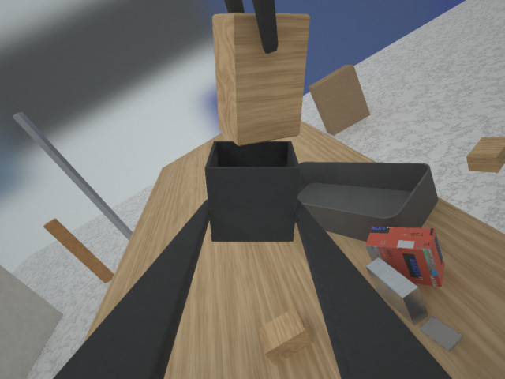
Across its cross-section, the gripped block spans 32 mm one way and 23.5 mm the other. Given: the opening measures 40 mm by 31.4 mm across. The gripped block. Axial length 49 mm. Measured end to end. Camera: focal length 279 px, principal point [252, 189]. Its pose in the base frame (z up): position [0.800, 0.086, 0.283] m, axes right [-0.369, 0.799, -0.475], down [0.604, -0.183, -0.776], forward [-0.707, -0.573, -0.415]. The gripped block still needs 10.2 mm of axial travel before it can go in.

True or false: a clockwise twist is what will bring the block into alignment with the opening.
True

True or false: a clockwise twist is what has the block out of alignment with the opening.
False

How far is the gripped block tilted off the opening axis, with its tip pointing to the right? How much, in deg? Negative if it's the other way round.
0

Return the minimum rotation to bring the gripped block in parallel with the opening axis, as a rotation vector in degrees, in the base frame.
[0, 0, 0]

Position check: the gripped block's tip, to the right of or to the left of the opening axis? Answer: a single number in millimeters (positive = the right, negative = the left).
+2.9

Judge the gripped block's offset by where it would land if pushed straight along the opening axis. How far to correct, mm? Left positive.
2.9 mm

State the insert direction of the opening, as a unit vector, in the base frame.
[0.16, -0.45, -0.88]

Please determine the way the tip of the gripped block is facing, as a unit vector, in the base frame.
[0.16, -0.45, -0.88]
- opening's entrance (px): [252, 153]
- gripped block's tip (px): [258, 133]
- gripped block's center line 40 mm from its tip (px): [259, 40]
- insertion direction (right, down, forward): [0.00, 0.86, 0.51]
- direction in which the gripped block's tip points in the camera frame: [0.00, 0.86, 0.51]
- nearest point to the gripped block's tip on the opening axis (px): [252, 133]
